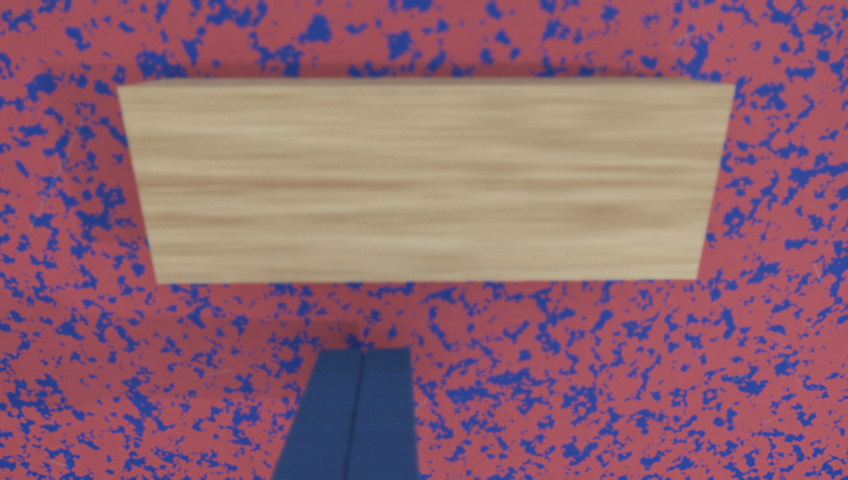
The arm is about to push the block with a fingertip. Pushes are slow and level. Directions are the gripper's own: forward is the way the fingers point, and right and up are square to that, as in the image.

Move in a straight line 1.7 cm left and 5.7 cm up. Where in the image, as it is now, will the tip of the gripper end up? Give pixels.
(233, 66)

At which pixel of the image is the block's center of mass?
(427, 177)

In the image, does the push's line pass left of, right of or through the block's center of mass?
Left of it

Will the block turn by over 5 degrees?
Yes.

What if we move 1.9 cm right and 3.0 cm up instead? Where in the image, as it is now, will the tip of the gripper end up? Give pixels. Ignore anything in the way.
(474, 236)

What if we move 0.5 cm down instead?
(368, 409)
